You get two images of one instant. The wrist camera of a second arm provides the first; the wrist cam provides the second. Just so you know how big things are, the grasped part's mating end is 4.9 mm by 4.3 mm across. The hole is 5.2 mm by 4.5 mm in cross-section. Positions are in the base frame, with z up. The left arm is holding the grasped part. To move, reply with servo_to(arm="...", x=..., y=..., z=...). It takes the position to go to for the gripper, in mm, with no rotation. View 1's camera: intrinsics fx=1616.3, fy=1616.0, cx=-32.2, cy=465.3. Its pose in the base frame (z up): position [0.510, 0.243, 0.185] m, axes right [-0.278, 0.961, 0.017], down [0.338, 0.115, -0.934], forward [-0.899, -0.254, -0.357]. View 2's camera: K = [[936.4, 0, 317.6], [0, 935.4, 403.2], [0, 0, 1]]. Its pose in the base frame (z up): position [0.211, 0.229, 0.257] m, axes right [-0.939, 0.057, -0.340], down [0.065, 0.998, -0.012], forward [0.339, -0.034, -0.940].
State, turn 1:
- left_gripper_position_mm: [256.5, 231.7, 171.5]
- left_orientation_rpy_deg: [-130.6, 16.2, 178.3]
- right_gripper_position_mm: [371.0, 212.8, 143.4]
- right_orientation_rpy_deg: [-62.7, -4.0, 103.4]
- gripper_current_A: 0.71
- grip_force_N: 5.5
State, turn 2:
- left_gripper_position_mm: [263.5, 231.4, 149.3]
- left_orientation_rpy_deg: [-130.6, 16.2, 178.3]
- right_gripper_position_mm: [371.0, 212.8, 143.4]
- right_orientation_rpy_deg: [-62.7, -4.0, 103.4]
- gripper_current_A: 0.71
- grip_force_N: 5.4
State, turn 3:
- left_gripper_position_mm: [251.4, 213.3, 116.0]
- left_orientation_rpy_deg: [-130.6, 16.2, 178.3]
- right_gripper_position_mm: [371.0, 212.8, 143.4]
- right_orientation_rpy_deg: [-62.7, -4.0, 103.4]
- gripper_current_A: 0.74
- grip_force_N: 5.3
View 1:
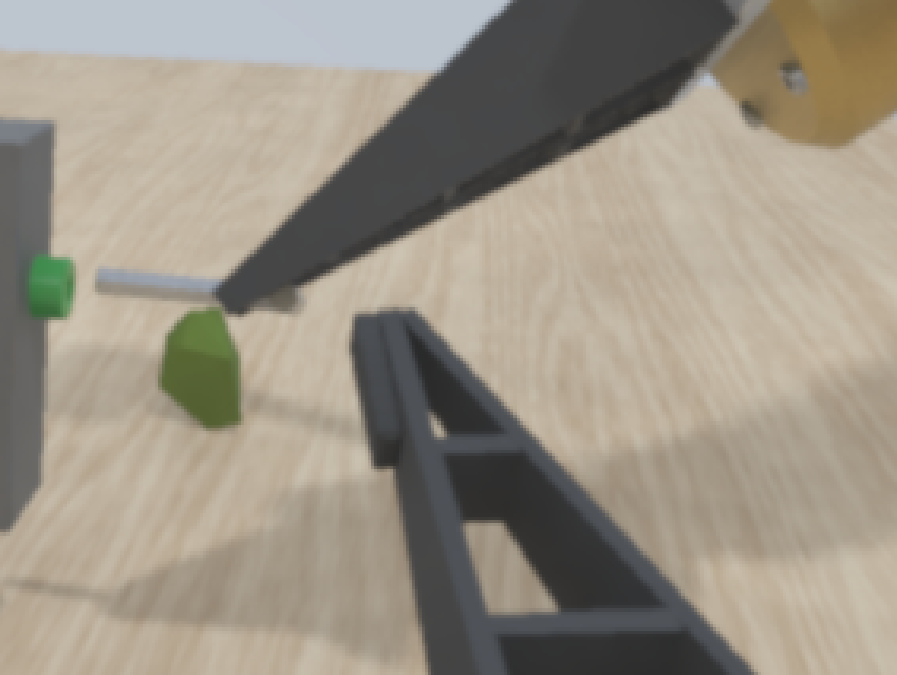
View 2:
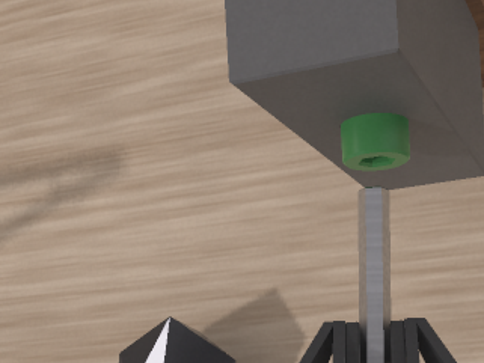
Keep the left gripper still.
servo_to(arm="left", x=251.4, y=213.3, z=116.0)
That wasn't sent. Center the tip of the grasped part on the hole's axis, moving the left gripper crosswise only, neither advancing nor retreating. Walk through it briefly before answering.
Now at [251.4, 213.3, 116.0]
Move by [-0.2, 0.0, -2.0]
x: 251.4 - 0.2 = 251.2
y: 213.3 + 0.0 = 213.3
z: 116.0 - 2.0 = 114.0
Answer: servo_to(arm="left", x=251.2, y=213.3, z=114.0)
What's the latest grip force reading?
5.3 N
